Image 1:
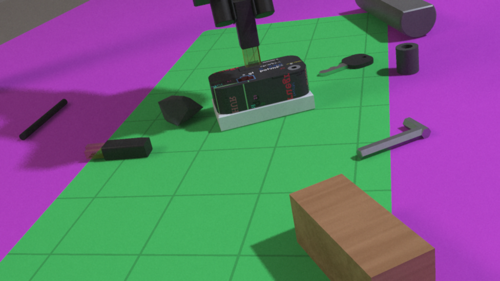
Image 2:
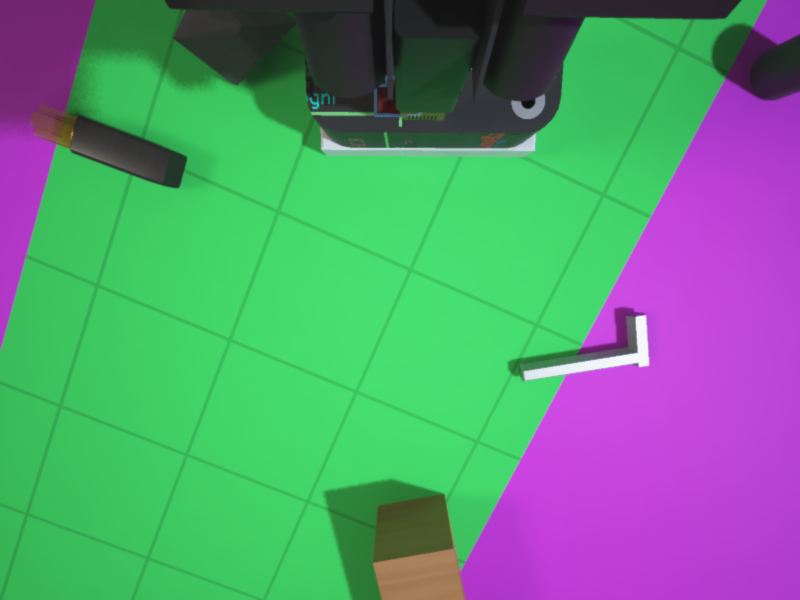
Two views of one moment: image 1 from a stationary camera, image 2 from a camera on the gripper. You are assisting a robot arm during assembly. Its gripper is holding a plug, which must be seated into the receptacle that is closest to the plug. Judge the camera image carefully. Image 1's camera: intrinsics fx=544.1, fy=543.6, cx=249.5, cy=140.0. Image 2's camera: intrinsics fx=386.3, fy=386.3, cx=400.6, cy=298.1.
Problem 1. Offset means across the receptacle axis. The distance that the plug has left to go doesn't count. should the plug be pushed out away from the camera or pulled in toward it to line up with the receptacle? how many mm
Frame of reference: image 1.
pushed out away from the camera, 4.4 mm
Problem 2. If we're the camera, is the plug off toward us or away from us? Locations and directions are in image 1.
toward us
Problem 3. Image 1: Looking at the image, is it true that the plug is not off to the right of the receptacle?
No
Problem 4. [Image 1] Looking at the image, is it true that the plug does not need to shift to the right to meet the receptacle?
Yes
